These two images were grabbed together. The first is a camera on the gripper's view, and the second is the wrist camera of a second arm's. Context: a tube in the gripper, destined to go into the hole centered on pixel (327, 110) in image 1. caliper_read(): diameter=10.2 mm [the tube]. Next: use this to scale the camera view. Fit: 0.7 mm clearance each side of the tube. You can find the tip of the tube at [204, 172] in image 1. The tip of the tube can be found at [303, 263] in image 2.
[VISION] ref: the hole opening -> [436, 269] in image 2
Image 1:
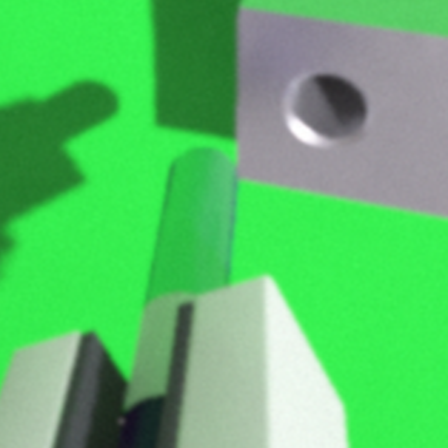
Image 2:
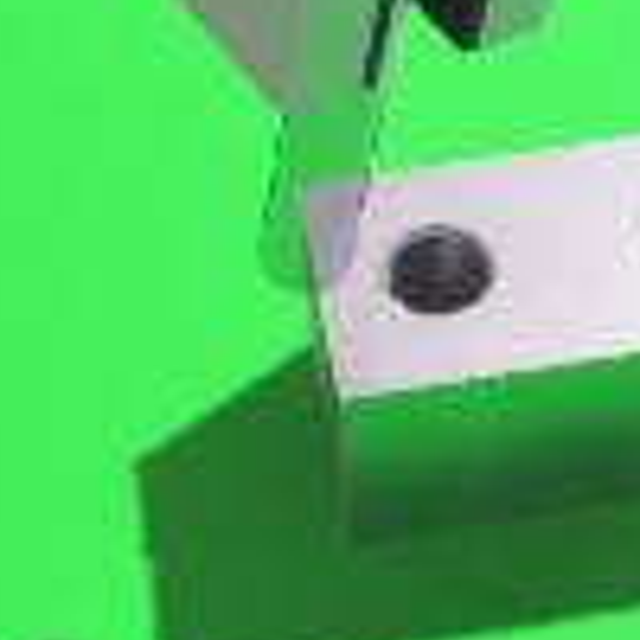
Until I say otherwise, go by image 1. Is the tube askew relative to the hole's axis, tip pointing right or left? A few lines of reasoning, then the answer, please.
Tip at [204, 172]
20 mm back along its center line: [191, 269]
If it were straight, that would be at [159, 268]
The difference has a component of 29.3 px right
At about 7.81 px/mm, that's 29.3 / 7.81 = 3.8 mm
Its tail end leans asin(3.8 / 20) = 11° that way, so its tip points left
Answer: Left

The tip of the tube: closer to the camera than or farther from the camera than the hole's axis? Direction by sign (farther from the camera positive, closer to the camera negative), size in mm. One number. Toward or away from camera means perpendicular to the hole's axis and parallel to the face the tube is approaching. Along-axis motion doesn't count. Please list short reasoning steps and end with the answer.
Image 1: tip at [204, 172], hole at [327, 110]
Image 2: tip at [303, 263], hole at [436, 269]
Let g be the gap along the axis, d the offset away from image 1's camera, and s the offset to the right in image 1
s ≈ -13.4 mm
In image 1 it looks 14.3 mm out along the axis: 0.59 g + 0.8 d + 0.06 s = 14.3
In image 2 it looks 1.2 mm out along the axis: 0.64 g - 0.76 d - 0.09 s = 1.2
Solving: g = 11.9 mm, d = 10.1 mm
Answer: +10.1

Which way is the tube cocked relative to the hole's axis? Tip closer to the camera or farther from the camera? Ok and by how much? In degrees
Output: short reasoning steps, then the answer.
If it were straight, the tube would be seen about 42° from end-on
It's seen about 38° from end-on
Its tail end leans 42 - 38 = 4° closer to the camera, so its tip points farther from the camera
Answer: Farther, 4°
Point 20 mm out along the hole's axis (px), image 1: [299, 195]
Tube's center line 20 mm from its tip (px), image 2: [329, 131]
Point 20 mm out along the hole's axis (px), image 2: [432, 151]
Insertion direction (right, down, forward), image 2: [0.00, 0.63, 0.78]
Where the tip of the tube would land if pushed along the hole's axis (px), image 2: [309, 331]
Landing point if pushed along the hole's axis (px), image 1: [225, 125]

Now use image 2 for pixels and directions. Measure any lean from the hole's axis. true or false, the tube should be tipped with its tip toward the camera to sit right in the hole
false

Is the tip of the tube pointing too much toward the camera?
Yes

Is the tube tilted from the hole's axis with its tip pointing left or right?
Left

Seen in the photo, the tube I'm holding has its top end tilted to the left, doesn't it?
No

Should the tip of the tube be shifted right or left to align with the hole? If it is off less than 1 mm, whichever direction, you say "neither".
Right

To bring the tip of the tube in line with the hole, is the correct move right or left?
Right
